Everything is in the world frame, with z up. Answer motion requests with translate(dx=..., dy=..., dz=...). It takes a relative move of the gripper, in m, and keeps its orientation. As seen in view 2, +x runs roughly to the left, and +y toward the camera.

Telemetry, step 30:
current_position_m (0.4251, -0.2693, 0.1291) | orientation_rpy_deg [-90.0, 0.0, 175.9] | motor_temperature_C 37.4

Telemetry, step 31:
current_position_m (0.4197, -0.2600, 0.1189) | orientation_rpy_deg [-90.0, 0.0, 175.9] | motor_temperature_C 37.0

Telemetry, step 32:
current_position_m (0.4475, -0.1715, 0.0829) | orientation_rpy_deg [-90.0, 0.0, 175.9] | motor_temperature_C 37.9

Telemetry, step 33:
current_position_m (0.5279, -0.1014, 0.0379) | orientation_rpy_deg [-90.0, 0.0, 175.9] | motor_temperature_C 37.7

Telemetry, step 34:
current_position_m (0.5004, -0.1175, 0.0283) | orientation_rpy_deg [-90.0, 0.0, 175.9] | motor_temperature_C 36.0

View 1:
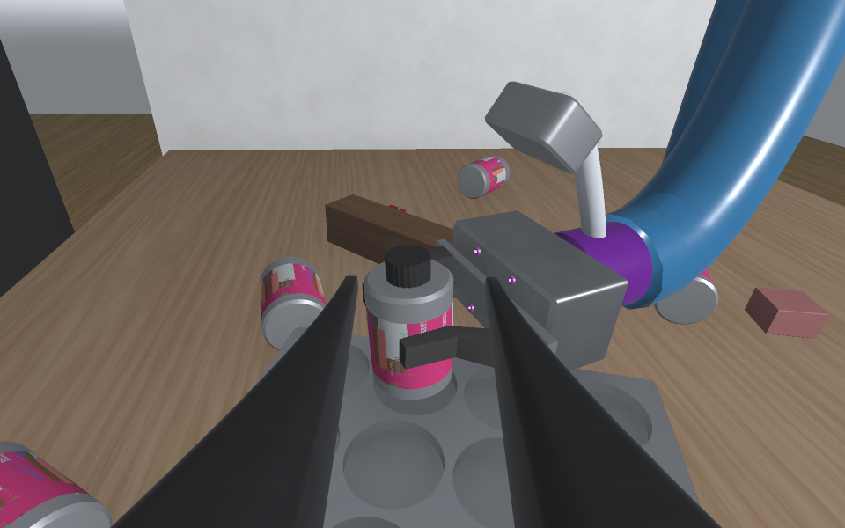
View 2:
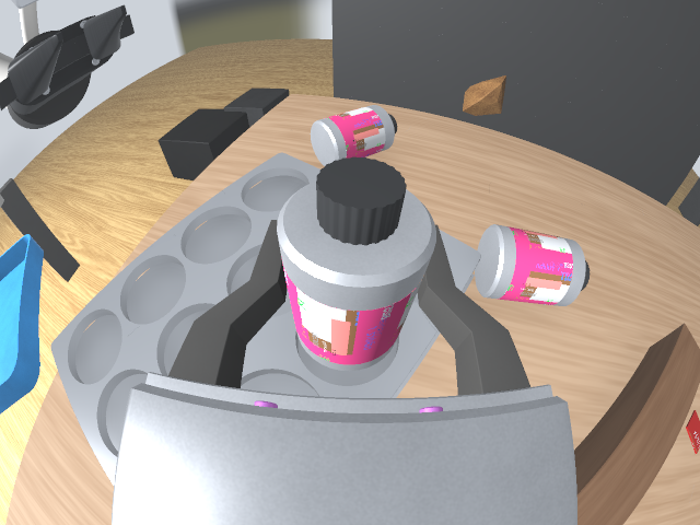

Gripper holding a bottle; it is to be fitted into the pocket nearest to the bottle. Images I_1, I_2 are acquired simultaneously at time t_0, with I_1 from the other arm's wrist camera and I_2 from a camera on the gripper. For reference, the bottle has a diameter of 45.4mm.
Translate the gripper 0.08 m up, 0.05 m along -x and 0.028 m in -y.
translate(dx=-0.0500, dy=-0.0280, dz=0.0800)

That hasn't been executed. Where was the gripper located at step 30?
(0.4251, -0.2693, 0.1291)
